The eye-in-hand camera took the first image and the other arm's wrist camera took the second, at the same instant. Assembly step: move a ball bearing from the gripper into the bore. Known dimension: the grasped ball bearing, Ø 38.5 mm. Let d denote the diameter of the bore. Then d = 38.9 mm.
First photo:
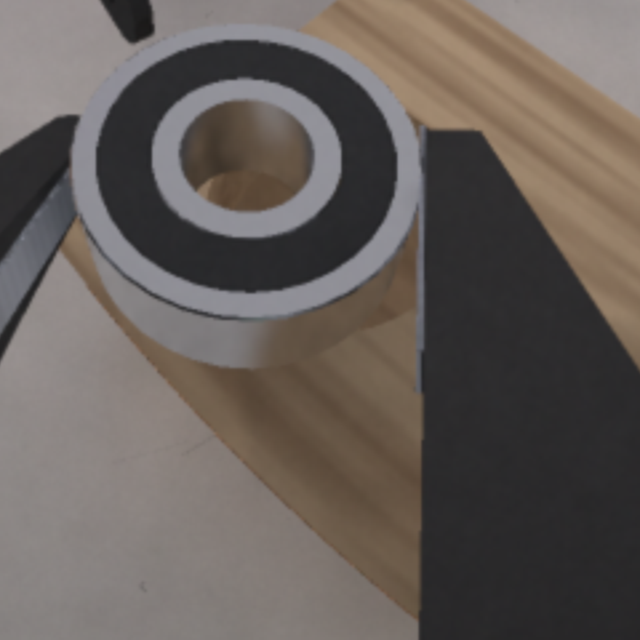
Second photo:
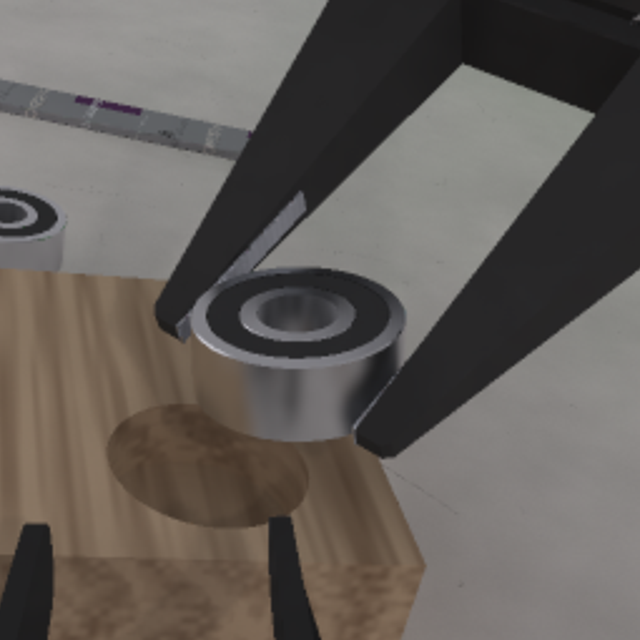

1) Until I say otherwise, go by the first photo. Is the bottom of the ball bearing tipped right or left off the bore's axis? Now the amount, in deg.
12° left
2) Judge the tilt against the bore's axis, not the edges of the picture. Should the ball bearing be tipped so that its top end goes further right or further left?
left
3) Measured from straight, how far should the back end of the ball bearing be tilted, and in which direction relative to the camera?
2°, toward the camera
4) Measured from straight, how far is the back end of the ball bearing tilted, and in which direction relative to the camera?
2°, away from the camera
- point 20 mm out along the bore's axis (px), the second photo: (227, 373)
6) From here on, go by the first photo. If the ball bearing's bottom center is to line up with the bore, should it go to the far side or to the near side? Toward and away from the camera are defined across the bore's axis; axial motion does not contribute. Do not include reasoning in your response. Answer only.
far side
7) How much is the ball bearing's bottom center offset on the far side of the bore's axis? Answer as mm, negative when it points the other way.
-6.9
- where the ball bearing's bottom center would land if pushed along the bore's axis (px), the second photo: (277, 463)
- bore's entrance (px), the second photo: (208, 461)
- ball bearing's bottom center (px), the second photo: (297, 383)
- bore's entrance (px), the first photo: (334, 206)
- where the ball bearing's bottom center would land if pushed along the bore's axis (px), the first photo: (269, 271)
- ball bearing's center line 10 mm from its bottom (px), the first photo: (246, 176)
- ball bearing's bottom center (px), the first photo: (245, 219)
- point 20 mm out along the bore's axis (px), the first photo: (320, 140)
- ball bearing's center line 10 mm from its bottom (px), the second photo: (297, 336)
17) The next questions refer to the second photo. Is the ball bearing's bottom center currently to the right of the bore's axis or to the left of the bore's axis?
right
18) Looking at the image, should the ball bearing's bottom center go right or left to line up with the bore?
left
